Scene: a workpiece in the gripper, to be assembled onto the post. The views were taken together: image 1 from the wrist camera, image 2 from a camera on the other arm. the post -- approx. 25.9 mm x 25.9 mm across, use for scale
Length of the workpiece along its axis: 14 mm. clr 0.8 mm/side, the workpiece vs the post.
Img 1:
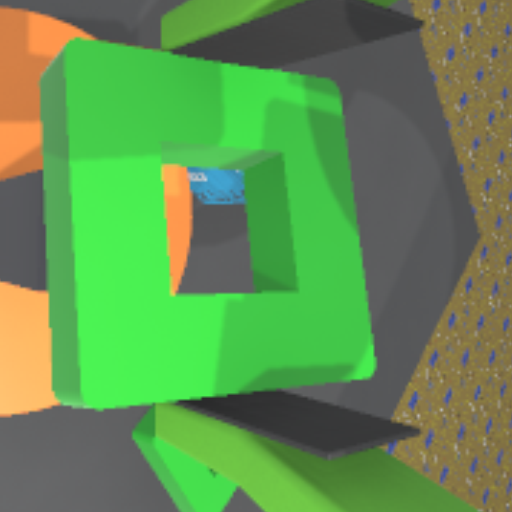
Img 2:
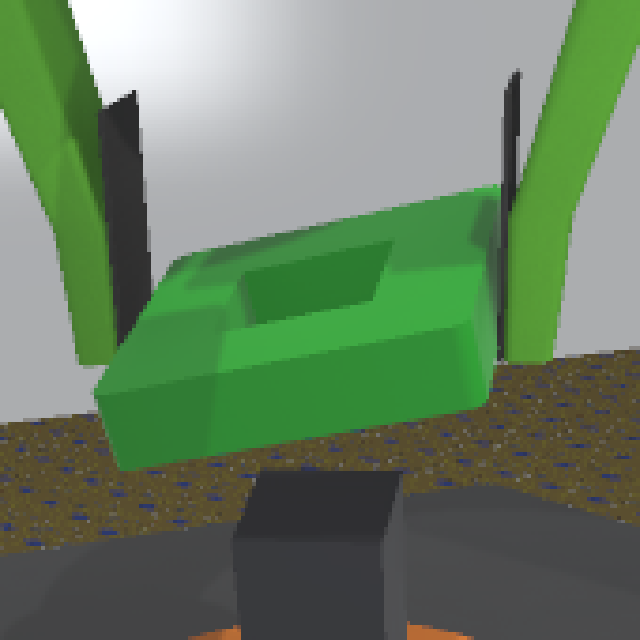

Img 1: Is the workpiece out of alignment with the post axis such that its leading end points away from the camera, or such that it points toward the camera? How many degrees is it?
Toward, 0.6°
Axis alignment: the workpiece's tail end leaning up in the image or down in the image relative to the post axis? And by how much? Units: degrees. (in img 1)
Up, 10.9°
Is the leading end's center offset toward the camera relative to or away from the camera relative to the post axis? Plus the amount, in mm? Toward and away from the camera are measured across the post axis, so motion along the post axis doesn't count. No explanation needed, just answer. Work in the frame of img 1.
Away, 12.4 mm
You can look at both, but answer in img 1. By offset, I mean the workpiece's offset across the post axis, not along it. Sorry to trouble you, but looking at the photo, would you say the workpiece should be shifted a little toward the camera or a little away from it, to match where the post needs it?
toward
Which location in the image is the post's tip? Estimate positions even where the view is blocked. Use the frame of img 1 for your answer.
(95,232)
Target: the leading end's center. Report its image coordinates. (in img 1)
(192,232)
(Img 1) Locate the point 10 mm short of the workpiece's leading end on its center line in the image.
(220,222)
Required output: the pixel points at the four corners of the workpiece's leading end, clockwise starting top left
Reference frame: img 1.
(38,67), (296,103), (328,376), (52,407)
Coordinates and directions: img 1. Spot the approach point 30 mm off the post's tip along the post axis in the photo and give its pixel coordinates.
(159,232)
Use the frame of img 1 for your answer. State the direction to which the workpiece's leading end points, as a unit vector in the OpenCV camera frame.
[-0.46, 0.20, 0.87]
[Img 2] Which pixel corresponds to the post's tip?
(318,504)
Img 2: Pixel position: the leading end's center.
(323,361)
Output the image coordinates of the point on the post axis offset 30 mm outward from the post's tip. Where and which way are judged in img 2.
(309,342)
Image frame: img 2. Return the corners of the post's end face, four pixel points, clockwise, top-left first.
(261,468), (402,470), (382,543), (231,540)
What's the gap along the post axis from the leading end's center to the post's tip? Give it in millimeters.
21.1 mm
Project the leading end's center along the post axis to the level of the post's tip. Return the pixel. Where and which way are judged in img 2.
(328,471)
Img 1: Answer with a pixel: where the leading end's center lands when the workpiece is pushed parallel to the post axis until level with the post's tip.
(145,232)
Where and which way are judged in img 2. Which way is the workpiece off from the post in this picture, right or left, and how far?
Right, 2.1 mm
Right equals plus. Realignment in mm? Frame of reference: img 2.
-2.1 mm
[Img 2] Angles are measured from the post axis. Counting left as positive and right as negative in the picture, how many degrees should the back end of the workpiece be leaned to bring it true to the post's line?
-10.6°
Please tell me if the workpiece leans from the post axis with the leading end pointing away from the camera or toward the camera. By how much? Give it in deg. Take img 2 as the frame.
Toward, 2.4°
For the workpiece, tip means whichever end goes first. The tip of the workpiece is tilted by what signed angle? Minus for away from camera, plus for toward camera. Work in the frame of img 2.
+2.4°
